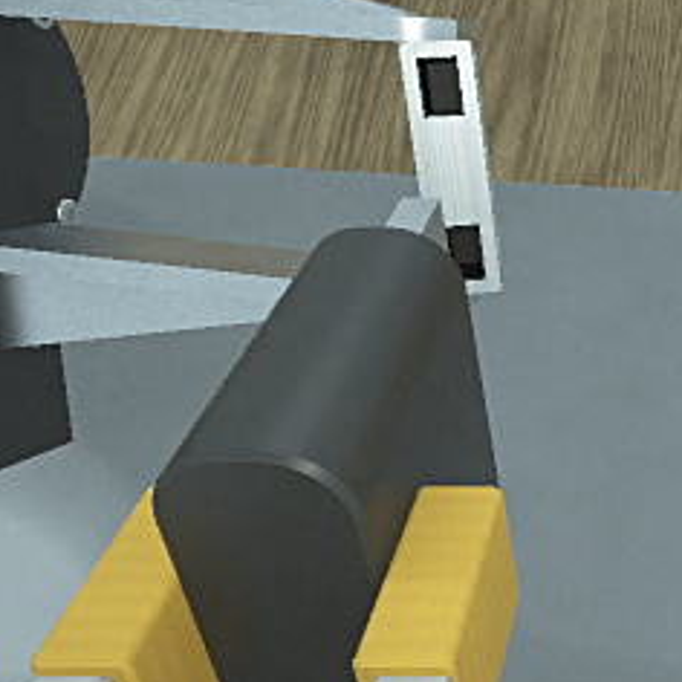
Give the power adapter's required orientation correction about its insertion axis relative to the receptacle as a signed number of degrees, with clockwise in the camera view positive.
-2°
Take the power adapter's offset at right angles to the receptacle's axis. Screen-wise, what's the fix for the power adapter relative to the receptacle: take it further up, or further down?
Take it further up on the screen.
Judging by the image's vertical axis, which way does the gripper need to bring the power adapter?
Up
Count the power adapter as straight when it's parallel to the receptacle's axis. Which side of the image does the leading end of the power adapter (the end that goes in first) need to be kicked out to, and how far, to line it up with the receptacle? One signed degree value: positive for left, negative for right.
11°
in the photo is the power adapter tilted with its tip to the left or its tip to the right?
right
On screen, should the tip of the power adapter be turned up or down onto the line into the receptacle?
down
